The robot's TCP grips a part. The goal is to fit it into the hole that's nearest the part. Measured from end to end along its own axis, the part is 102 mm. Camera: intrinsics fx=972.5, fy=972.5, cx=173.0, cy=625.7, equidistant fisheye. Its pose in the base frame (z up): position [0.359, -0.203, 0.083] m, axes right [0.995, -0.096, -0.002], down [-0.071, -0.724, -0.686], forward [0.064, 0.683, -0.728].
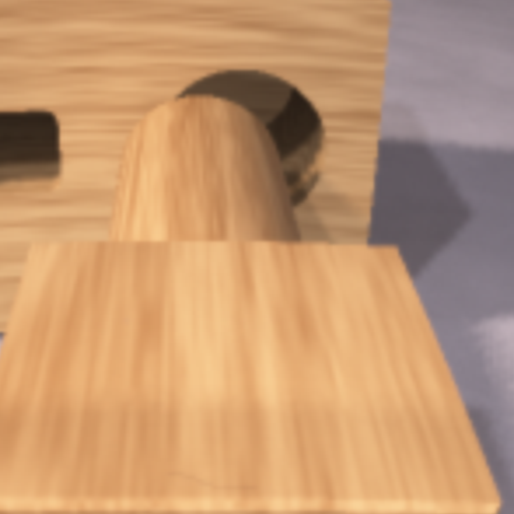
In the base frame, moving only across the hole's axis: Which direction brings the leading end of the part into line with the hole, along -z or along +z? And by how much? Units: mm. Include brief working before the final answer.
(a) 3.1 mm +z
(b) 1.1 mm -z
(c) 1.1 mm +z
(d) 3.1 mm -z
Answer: Move right ≈ 6.6 mm, along [0.99, -0.10, 0.13]
Move to the far side ≈ -2.3 mm, along [0.13, -0.01, -0.99]
z: 6.6 × 0.13 + -2.3 × -0.99 = 3.1 mm
Answer: a
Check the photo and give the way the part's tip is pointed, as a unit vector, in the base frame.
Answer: [0.10, 0.99, 0.00]
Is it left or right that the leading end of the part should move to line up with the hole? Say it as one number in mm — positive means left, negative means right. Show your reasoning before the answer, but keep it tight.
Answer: Tip at (199, 167), hole at (241, 149)
Gap along the axis ≈ 0.2 mm
Pushed straight in, it lands at (199, 167)
Its miss has a component of 43.4 px left
Scale that way ≈ 6.53 px/mm
Offset = 43.4 / 6.53 = 6.6 mm
Answer: -6.6
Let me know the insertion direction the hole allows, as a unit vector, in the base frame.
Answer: [0.10, 0.99, 0.00]
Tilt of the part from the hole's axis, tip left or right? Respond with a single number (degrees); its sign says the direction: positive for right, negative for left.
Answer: 0
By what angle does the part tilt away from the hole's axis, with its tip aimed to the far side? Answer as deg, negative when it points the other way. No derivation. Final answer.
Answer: 0
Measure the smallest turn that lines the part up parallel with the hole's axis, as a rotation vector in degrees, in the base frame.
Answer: [0, 0, 0]
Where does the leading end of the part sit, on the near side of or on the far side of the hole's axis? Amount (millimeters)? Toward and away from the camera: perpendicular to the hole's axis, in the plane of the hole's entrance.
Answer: far side, 2.3 mm
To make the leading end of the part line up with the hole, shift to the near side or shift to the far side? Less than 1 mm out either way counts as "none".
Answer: near side
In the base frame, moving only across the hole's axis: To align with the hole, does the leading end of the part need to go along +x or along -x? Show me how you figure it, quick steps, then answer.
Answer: Move right ≈ 6.6 mm, along [0.99, -0.10, 0.13]
Move to the far side ≈ -2.3 mm, along [0.13, -0.01, -0.99]
x: 6.6 × 0.99 + -2.3 × 0.13 = 6.2 mm
Answer: +x
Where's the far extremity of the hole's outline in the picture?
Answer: (249, 225)
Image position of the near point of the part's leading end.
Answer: (191, 102)
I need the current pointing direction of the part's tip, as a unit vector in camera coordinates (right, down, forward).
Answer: [0.00, -0.73, 0.69]
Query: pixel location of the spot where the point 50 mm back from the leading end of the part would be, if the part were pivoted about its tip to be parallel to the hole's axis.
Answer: (207, 318)
